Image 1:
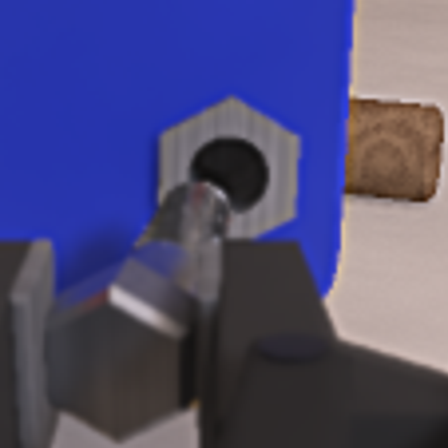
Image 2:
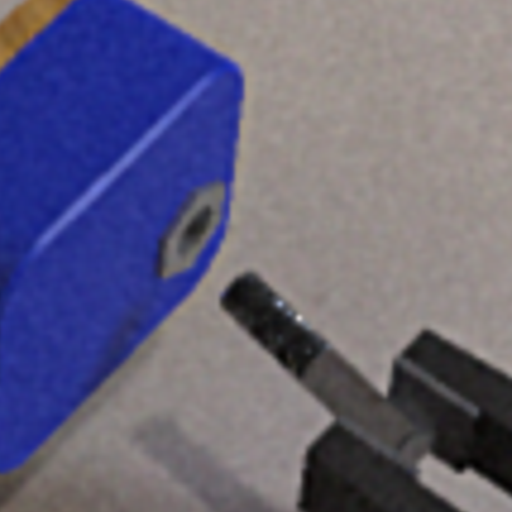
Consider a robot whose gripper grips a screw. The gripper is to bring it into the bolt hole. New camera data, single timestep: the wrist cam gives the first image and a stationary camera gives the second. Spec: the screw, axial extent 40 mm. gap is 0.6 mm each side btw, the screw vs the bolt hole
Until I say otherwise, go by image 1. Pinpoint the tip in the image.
(196, 215)
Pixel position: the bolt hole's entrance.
(228, 176)
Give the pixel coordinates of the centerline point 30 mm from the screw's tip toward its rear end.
(137, 325)
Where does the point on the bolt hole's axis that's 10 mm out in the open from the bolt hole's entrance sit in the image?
(231, 197)
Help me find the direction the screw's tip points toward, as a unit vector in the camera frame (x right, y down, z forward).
[0.15, -0.40, 0.90]
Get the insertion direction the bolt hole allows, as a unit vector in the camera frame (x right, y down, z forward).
[-0.03, -0.33, 0.94]
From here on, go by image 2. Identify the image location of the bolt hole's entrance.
(194, 231)
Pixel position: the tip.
(236, 288)
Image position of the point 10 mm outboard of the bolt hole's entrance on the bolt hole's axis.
(245, 263)
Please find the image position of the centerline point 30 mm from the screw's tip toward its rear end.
(367, 414)
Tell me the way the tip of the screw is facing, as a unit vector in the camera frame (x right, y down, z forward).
[-0.65, -0.69, 0.32]
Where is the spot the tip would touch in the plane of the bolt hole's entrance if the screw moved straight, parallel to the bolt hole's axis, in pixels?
(179, 253)
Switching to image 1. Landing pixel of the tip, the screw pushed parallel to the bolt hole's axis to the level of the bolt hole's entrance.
(196, 190)
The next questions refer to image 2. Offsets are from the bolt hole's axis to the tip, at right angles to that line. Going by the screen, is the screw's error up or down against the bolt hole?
The error is down on the screen.
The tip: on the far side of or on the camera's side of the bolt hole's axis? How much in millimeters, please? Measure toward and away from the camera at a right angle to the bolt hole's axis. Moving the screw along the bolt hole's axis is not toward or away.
camera's side, 0.5 mm
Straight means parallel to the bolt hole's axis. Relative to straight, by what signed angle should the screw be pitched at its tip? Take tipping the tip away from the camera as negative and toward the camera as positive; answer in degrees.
+2°
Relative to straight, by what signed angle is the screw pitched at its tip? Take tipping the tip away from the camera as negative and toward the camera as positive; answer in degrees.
-2°
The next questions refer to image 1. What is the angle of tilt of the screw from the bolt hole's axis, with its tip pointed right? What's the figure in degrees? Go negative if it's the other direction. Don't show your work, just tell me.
10
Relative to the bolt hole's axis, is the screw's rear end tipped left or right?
left
